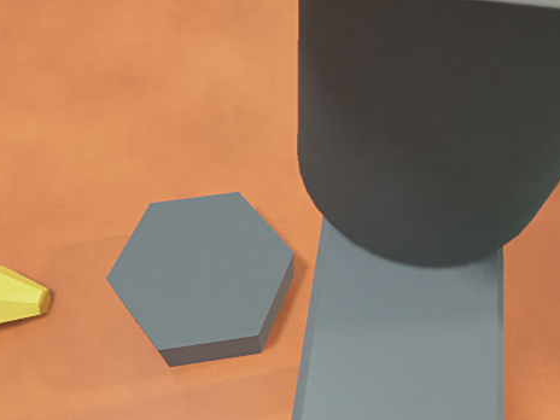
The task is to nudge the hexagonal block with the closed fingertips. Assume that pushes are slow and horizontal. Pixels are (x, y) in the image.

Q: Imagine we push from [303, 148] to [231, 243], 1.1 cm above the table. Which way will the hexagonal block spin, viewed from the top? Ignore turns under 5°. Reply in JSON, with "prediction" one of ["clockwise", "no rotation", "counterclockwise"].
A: {"prediction": "no rotation"}
